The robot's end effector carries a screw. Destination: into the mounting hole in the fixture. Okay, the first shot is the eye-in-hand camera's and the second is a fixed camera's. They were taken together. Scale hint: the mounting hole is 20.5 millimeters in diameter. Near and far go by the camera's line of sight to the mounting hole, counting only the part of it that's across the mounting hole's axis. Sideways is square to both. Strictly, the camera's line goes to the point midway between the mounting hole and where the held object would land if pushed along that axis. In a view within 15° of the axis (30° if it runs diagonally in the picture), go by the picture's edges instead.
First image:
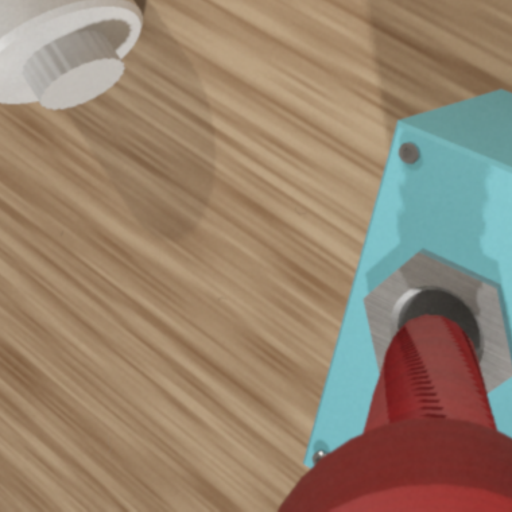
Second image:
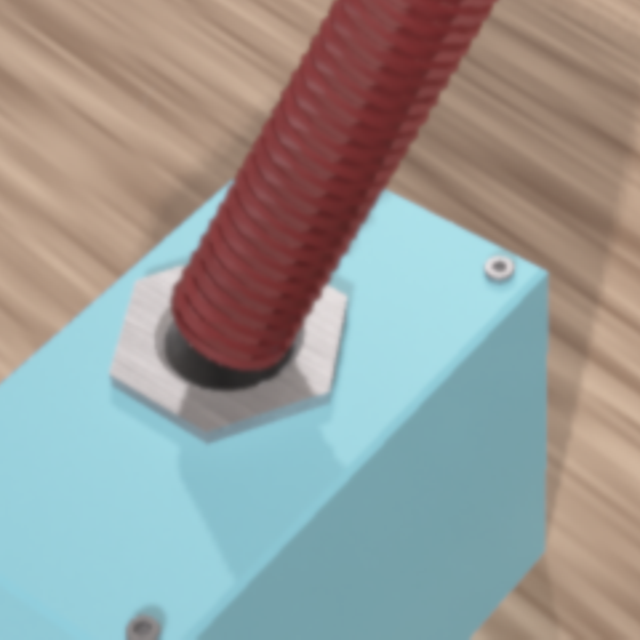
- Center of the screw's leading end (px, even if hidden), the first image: (430, 360)
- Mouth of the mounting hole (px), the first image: (435, 335)
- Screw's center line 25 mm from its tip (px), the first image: (430, 389)
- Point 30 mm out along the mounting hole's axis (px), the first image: (370, 399)
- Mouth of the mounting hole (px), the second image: (229, 334)
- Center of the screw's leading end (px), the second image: (227, 324)
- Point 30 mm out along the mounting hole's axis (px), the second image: (213, 192)
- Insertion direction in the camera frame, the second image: [0.07, 0.77, 0.63]
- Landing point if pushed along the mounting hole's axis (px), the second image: (230, 350)
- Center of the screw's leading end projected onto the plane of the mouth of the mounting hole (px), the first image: (441, 349)

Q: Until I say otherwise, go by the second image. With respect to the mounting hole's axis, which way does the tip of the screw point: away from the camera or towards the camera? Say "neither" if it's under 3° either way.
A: neither

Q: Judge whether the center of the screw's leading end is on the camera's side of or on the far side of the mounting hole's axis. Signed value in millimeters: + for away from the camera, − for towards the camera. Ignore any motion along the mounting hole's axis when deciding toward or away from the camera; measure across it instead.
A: -3.4

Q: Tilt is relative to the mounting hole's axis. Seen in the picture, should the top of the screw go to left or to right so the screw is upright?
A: left

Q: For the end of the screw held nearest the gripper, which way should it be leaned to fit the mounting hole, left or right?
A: left
